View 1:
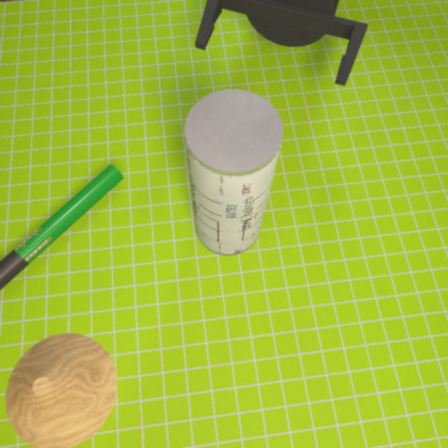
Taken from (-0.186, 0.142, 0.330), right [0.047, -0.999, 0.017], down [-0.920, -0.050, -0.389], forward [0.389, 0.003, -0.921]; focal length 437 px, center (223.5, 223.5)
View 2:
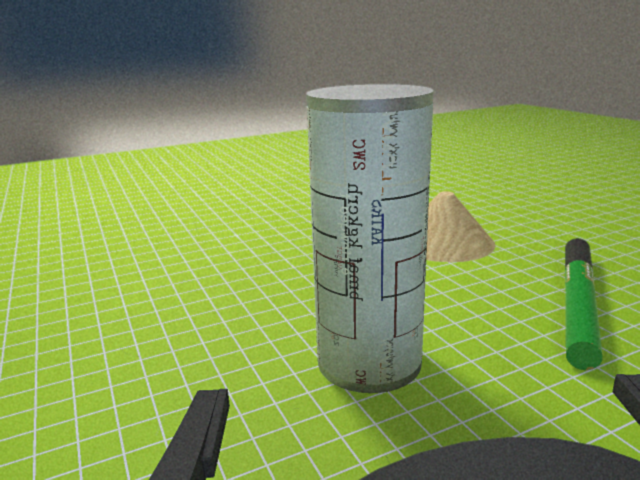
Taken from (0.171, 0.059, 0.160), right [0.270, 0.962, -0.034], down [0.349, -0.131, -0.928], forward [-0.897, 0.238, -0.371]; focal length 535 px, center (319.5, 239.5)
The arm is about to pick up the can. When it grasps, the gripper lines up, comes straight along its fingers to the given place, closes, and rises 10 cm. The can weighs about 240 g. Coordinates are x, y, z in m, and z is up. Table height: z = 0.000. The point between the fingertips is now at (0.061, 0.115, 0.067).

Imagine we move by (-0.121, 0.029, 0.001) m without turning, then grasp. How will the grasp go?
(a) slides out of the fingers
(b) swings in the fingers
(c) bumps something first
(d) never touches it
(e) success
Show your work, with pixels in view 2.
Open fingertips: (259, 232) and (473, 224)
Their height above the table: 0.068 m
Way in: clear.
The fingers overlap it by 0.039 m from their tips.
Width at the pads: 0.052 m
Once gripped, the pads press on it head-on.
Weight: about 240 g
Center of mass: (369, 239)
The pads can hold that.
Answer: e
